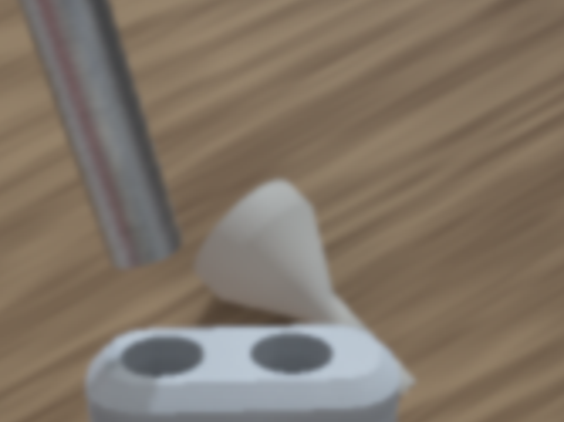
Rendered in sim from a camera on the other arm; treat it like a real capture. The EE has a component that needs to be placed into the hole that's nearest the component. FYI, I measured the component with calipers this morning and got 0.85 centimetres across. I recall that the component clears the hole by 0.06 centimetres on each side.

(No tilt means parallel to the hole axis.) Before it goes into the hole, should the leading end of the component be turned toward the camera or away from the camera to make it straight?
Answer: away
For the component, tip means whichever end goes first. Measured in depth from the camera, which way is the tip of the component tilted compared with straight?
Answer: Toward the camera
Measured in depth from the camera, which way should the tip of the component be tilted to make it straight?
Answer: Away from the camera
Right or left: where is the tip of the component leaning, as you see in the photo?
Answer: right
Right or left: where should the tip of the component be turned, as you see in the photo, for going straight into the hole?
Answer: left
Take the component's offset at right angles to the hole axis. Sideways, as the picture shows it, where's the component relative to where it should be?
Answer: Too far left
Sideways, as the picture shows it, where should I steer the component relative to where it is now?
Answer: Further right
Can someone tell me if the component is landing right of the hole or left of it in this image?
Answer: It's landing left of it.
